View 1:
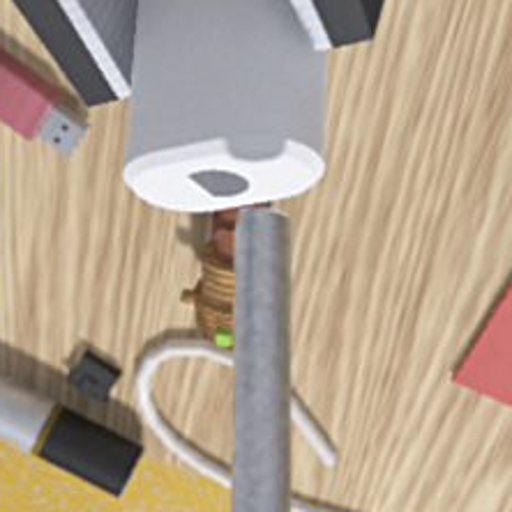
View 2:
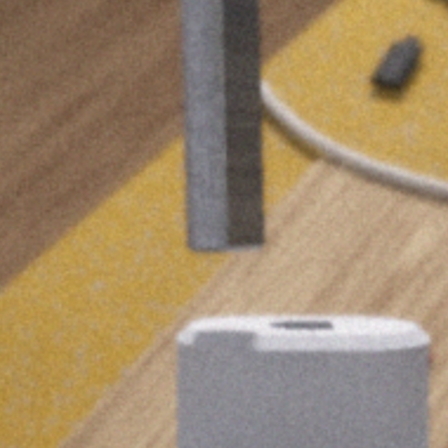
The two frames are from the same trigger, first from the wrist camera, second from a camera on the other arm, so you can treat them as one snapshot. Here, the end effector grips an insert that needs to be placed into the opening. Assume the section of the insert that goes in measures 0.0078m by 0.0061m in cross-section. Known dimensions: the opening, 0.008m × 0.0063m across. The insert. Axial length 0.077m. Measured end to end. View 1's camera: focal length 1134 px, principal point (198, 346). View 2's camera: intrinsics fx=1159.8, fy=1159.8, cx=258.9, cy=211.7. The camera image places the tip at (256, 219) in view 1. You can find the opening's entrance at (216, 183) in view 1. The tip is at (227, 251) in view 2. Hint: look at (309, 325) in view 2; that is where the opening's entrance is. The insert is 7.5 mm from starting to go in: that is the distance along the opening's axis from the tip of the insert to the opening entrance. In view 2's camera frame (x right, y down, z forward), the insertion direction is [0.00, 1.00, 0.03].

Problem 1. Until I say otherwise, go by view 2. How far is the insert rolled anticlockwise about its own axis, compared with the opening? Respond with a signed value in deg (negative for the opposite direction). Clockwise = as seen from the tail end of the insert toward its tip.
-32
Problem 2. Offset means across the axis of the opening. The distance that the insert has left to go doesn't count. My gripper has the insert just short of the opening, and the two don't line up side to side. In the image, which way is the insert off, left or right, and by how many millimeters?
Left, 7.9 mm
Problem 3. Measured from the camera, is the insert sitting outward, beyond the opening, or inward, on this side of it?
Inward
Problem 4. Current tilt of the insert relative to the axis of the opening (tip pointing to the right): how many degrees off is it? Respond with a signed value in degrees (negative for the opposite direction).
2
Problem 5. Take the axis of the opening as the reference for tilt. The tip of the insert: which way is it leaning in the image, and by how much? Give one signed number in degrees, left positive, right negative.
-2°
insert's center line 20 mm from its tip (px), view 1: (254, 396)
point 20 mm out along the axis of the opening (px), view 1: (206, 345)
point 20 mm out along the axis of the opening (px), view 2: (310, 120)
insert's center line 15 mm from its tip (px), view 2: (223, 92)
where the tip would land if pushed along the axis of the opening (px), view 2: (227, 330)
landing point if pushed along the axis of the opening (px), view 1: (259, 157)
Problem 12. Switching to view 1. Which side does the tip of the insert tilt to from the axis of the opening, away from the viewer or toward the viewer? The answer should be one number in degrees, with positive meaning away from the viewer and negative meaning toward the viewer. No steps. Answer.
-1
